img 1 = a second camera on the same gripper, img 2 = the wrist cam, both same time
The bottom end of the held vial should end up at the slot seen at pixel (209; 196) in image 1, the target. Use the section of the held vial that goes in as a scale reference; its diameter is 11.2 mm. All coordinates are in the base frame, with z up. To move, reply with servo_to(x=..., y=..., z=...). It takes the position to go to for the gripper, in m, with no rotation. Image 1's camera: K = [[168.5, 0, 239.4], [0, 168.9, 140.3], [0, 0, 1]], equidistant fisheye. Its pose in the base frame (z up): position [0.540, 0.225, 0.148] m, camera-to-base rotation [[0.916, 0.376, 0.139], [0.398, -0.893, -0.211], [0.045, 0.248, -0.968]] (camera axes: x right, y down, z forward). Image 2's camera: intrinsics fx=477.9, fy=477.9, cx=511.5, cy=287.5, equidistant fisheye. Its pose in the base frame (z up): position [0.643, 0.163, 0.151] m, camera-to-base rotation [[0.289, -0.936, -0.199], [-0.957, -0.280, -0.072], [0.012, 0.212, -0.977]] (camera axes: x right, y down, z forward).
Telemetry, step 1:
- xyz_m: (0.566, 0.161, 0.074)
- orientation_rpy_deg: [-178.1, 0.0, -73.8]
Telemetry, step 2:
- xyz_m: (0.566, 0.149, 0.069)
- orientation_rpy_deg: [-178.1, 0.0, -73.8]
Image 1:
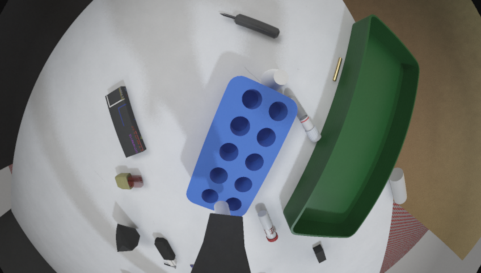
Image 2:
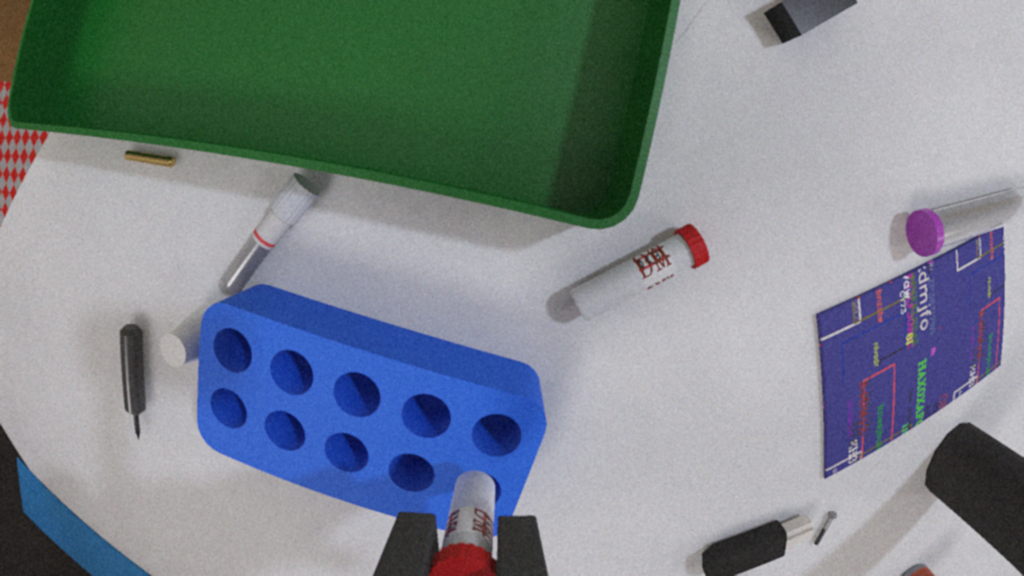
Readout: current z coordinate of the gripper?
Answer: 0.069

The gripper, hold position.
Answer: servo_to(x=0.566, y=0.149, z=0.069)

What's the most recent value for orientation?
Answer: [-178.1, 0.0, -73.8]

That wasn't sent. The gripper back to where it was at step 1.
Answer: servo_to(x=0.566, y=0.161, z=0.074)
